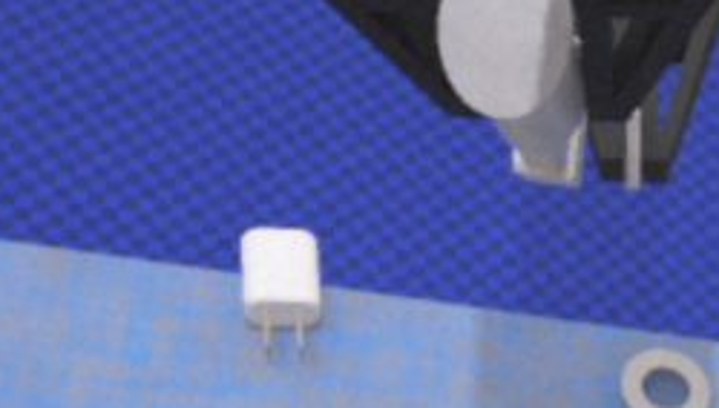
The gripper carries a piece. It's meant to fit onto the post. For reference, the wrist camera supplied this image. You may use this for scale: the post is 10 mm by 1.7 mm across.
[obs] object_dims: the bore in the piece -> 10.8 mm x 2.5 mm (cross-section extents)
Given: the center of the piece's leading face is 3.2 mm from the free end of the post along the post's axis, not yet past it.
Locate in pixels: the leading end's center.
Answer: (558, 120)

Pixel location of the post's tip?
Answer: (632, 151)

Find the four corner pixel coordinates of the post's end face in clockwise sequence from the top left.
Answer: (628, 113), (638, 113), (636, 189), (627, 189)

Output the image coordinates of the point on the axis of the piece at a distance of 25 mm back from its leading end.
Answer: (545, 97)

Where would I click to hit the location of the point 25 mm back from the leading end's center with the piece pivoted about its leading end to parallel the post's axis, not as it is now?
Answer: (545, 127)

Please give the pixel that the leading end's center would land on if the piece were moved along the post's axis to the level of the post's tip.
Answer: (559, 120)

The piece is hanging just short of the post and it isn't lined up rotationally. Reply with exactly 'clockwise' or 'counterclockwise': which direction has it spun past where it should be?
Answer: clockwise

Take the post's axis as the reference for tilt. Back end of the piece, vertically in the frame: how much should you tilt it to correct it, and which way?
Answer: 7°, down

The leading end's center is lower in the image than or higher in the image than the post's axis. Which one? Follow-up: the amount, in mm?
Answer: 4 mm higher

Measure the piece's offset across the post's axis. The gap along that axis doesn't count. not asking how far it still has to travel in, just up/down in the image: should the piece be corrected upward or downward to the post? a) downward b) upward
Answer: a

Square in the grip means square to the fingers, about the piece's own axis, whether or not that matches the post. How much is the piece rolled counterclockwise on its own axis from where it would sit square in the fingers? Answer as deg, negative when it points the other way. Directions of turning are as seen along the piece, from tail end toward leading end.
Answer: -6
